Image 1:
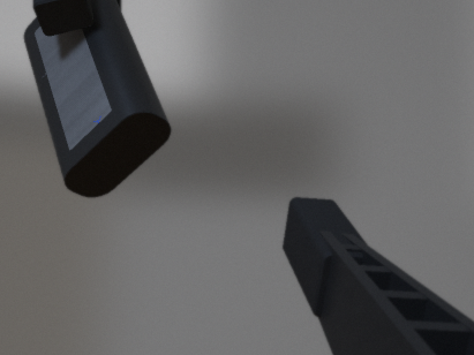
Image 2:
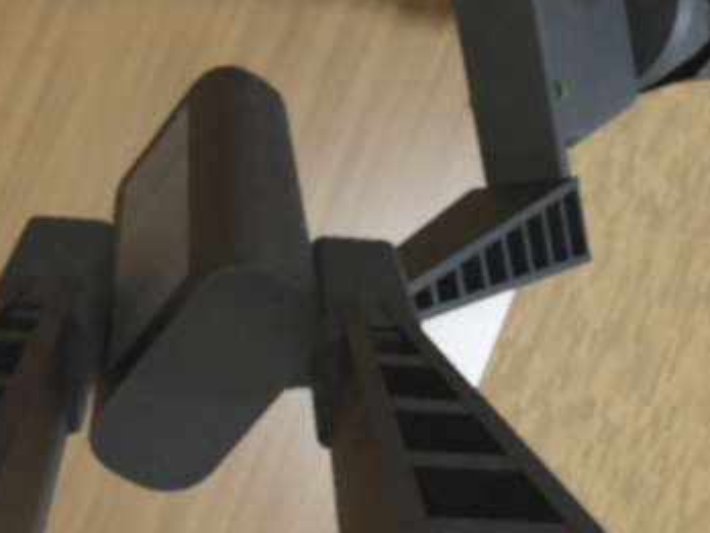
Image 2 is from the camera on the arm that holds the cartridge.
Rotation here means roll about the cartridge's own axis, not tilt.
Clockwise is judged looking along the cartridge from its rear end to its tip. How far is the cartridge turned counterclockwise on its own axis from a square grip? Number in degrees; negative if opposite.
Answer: -32

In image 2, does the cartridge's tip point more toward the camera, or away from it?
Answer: Away

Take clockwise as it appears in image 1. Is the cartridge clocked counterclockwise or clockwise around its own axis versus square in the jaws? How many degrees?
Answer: Counterclockwise, 32°

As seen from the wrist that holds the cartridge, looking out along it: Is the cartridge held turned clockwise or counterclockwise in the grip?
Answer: Clockwise

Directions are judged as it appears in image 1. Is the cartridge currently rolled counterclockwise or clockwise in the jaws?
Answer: Counterclockwise
